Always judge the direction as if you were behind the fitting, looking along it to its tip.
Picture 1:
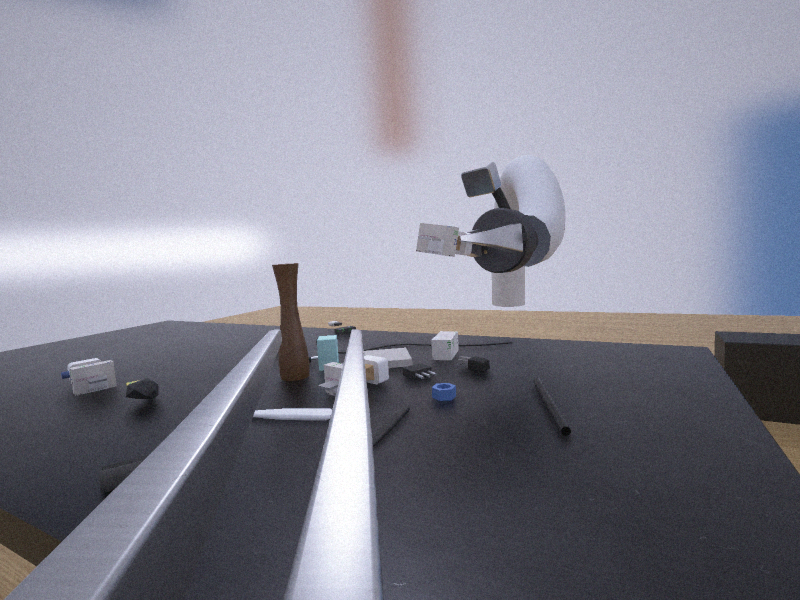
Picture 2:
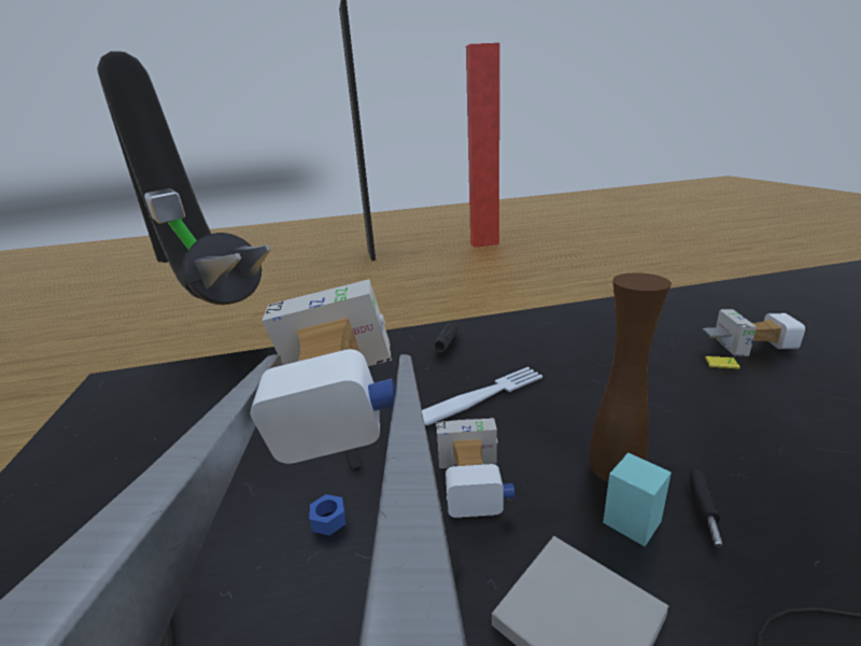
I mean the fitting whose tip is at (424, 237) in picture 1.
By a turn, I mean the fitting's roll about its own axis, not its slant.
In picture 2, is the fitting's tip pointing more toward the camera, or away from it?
away
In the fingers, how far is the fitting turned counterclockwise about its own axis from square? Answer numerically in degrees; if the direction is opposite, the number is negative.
+13
